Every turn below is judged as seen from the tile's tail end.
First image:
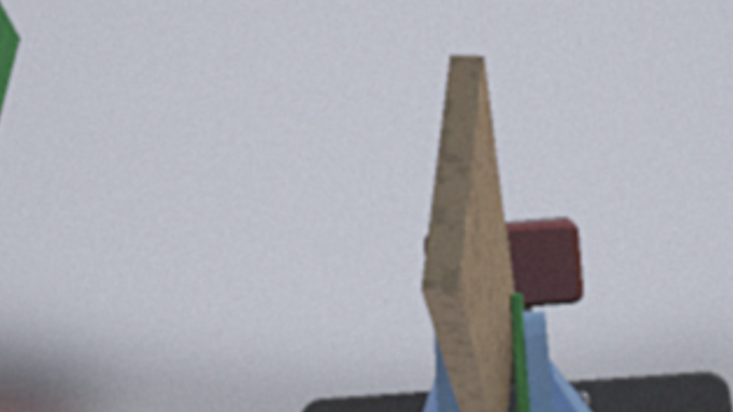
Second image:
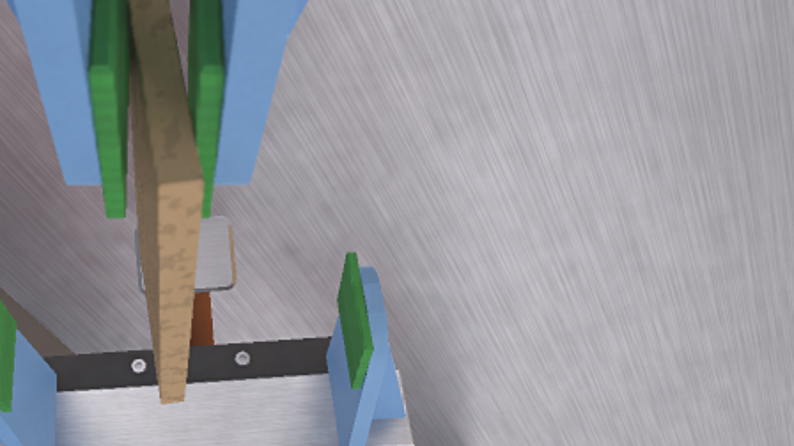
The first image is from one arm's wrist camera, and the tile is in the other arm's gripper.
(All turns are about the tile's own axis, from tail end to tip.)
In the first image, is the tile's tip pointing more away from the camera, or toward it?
toward
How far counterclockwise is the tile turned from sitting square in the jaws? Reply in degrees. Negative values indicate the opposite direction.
8
